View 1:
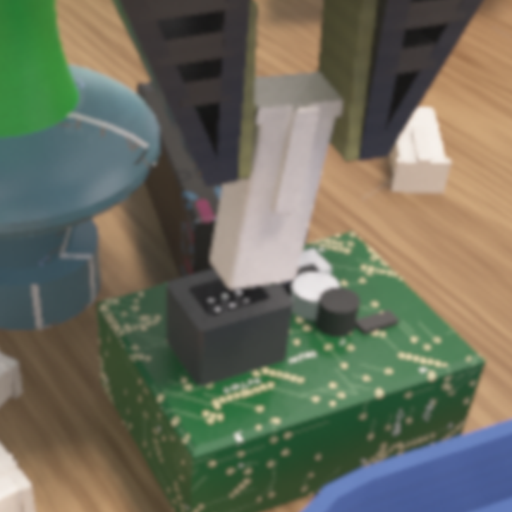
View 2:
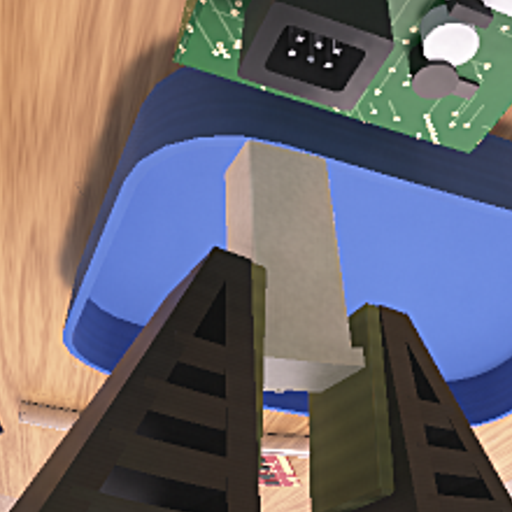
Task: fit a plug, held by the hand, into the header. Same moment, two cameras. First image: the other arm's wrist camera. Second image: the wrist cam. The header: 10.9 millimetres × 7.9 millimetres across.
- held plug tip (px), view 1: (252,270)
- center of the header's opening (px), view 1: (229,293)
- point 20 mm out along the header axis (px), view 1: (236,181)
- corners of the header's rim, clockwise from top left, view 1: (186,287), (248,270), (272,298), (208,317)
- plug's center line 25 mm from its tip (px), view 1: (286,103)
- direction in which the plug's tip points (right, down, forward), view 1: [-0.06, 0.72, 0.69]
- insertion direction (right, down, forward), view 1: [0.05, 0.70, 0.71]
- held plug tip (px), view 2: (275,165)
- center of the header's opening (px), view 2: (314,60)
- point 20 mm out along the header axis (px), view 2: (315,186)
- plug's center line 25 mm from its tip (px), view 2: (291,359)
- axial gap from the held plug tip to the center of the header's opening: 10.8 mm
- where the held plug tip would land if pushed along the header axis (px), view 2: (277,102)
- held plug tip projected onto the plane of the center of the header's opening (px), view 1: (247,328)

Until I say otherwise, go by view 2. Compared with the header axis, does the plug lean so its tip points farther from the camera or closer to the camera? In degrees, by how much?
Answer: closer, 3°

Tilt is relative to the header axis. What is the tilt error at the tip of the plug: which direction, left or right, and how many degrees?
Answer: Left, 6°

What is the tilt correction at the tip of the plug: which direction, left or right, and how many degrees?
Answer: Right, 6°

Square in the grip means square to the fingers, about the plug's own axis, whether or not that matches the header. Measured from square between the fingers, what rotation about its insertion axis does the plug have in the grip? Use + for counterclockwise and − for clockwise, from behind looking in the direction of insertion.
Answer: 6°

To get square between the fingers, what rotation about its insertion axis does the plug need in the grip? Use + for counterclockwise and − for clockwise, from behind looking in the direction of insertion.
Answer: -6°

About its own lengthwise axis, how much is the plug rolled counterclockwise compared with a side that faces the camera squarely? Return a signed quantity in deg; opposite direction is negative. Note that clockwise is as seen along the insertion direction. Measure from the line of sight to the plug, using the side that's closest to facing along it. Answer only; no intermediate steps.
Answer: -28

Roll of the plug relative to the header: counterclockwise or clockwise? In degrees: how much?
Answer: clockwise, 3°

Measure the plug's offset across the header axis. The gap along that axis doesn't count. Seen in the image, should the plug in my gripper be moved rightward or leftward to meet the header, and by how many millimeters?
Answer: Rightward, 4.6 mm

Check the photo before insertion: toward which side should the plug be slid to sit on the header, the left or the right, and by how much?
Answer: The right, 4.6 mm

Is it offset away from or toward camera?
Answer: Away

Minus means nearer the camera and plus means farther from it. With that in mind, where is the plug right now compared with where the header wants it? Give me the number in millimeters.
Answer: +7.6 mm

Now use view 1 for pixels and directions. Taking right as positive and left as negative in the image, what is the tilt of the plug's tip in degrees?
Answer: -6°

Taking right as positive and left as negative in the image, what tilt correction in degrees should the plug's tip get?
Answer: 6°

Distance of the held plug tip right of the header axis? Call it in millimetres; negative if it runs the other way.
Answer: 3.2
